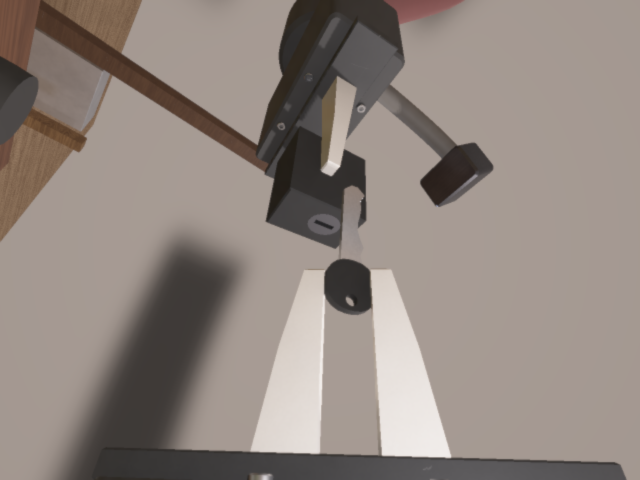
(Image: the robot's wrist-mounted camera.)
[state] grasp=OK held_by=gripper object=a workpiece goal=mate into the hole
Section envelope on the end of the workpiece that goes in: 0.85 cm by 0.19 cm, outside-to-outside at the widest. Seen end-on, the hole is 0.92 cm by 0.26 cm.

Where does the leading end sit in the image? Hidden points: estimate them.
(353, 188)
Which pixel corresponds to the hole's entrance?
(323, 224)
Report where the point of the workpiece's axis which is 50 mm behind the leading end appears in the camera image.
(349, 306)
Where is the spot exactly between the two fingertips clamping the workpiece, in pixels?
(347, 272)
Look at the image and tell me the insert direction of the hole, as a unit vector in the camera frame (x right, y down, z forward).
[0.05, -0.81, 0.59]
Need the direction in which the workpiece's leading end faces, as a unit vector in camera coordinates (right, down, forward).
[0.07, -0.82, 0.56]
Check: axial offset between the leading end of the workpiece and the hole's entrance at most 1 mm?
Yes
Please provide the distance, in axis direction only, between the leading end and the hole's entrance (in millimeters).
0.2 mm
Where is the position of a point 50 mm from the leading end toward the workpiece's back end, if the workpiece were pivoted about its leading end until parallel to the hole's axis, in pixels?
(352, 304)
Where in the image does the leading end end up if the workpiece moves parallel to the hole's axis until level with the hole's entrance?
(353, 187)
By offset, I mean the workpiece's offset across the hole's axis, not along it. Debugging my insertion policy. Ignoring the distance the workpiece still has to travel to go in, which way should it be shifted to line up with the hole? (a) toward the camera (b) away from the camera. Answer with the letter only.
b
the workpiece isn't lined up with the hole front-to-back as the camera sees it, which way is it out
forward, toward the camera
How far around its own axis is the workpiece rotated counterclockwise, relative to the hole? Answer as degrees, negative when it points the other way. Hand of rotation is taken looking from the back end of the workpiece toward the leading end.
8
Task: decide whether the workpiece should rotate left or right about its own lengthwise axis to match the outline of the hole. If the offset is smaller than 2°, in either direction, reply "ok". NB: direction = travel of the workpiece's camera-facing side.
Right
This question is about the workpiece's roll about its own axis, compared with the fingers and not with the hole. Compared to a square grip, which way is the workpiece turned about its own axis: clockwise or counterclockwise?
Clockwise
